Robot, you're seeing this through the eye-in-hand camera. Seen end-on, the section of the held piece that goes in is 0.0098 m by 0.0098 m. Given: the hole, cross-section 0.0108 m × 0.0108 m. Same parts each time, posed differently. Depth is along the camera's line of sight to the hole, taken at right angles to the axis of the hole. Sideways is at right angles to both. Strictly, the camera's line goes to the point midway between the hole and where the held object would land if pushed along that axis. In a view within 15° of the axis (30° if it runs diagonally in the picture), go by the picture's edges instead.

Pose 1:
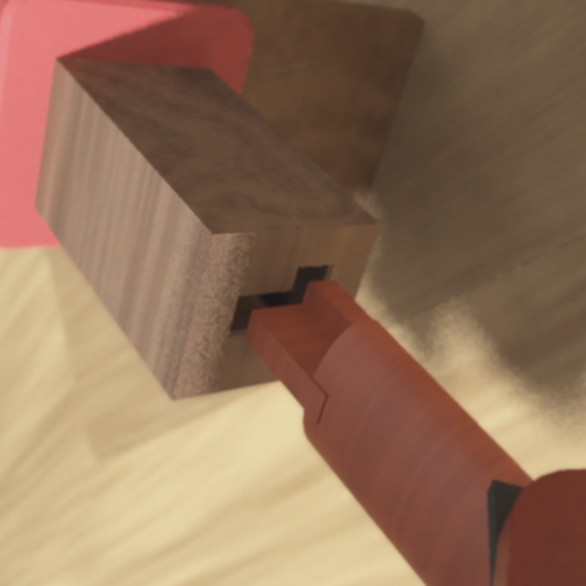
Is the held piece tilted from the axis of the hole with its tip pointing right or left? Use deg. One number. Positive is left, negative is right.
0
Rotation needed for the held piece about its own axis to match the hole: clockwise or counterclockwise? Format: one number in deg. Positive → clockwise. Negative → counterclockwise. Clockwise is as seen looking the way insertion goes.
0
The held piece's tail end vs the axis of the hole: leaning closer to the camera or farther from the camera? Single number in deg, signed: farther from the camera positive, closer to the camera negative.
0

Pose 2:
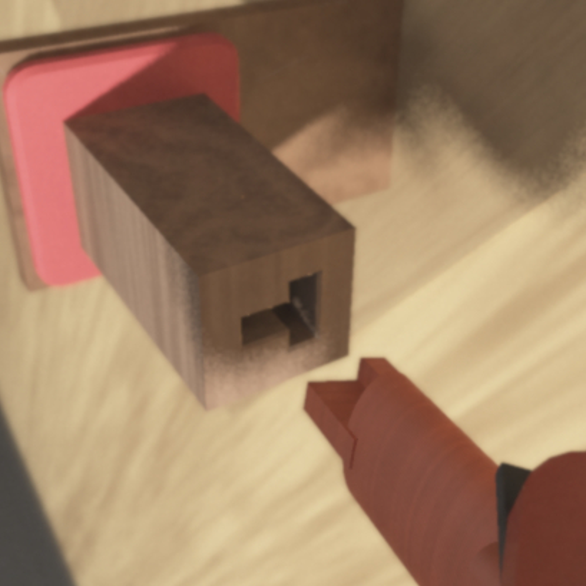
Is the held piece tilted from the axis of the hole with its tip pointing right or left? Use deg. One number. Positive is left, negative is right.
-1
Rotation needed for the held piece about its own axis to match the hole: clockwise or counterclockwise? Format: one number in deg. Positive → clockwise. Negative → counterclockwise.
-15
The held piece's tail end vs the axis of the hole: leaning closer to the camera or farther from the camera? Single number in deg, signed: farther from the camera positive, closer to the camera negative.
-18

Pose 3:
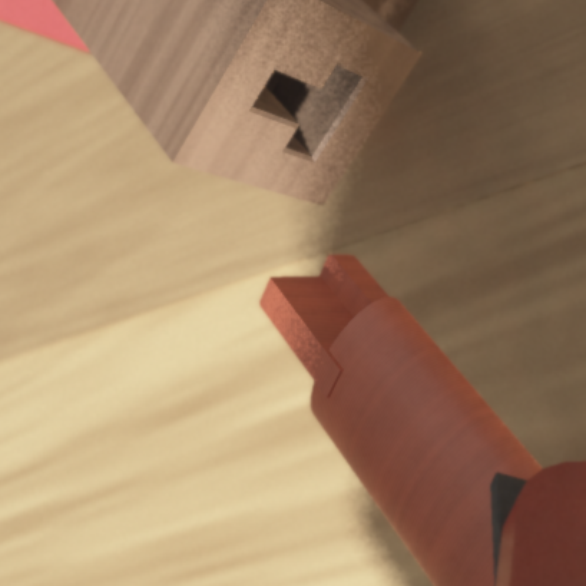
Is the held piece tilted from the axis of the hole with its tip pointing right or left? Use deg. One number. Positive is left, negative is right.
0
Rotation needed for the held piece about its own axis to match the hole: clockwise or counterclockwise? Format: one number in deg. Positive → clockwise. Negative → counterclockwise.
11
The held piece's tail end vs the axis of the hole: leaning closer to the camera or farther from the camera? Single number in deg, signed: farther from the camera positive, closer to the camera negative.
0

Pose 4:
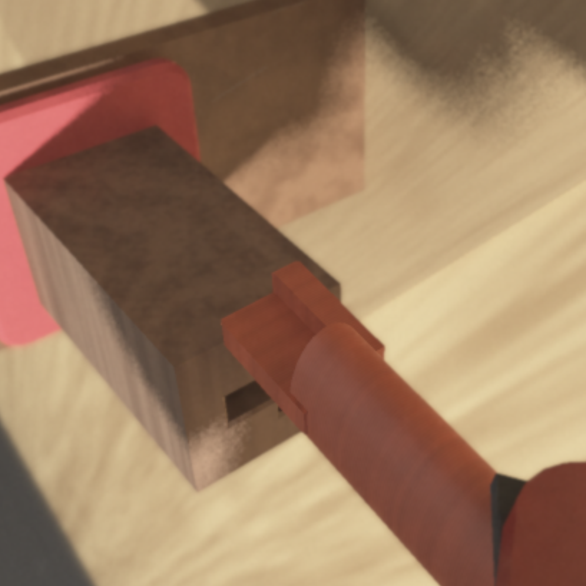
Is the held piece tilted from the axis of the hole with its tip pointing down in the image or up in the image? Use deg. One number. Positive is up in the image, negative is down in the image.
2
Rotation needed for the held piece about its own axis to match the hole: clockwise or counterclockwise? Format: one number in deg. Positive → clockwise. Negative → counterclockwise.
2
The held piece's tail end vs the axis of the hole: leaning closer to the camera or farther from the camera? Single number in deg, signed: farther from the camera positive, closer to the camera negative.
4

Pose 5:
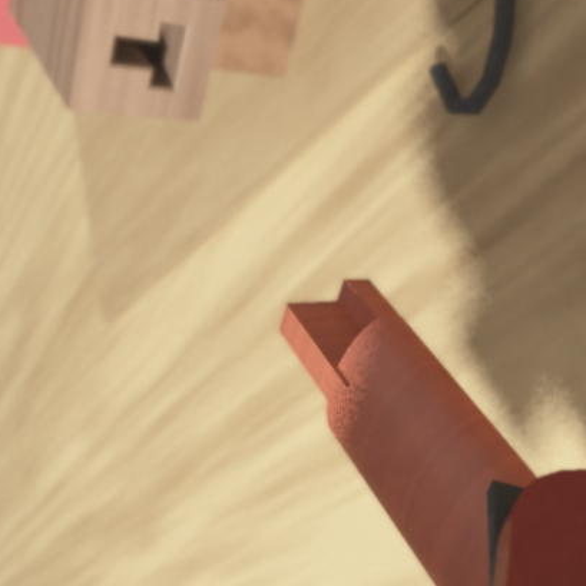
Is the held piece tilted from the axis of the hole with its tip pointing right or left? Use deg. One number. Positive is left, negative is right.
0
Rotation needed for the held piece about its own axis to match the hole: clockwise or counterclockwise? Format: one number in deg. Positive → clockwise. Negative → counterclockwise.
0
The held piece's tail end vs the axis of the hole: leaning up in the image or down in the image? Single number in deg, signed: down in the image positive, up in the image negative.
0
